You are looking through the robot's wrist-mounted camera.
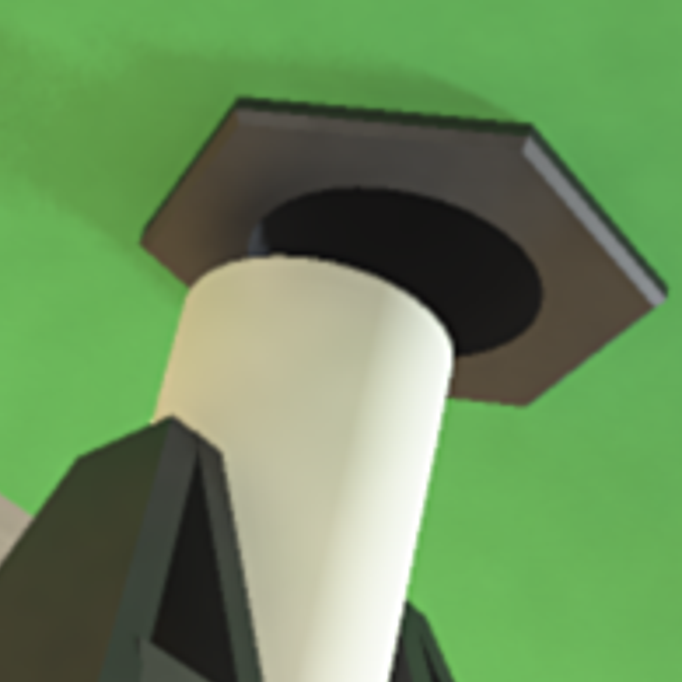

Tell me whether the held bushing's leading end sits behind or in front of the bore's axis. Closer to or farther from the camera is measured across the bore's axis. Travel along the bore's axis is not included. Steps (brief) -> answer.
Tip at [317, 338], bore at [394, 278]
Gap along the axis ≈ 2.4 mm
Pushed straight in, it lands at [326, 295]
Its miss has a component of 31.5 px away from the viewer
Scale that way ≈ 11.87 px/mm
Offset = 31.5 / 11.87 = 2.7 mm
Answer: behind
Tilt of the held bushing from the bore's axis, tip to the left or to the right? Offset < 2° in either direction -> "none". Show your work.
Tip at [317, 338]
10 mm back along its center line: [271, 529]
If it were straight, that would be at [273, 530]
The difference has a component of 1.9 px to the left
At about 22.75 px/mm, that's 1.9 / 22.75 = 0.1 mm
Its tail end leans asin(0.1 / 10) = 1° that way, so its tip points to the right
Answer: none
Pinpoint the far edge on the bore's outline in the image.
[376, 353]
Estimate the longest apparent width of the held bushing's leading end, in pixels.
272 px
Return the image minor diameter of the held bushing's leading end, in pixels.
143 px
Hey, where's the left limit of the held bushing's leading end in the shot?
[184, 308]
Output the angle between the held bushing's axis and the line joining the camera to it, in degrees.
59°
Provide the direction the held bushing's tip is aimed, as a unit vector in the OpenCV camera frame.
[0.20, -0.89, 0.41]
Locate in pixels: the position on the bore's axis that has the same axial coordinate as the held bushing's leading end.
[385, 322]
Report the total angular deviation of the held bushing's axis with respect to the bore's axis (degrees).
1°
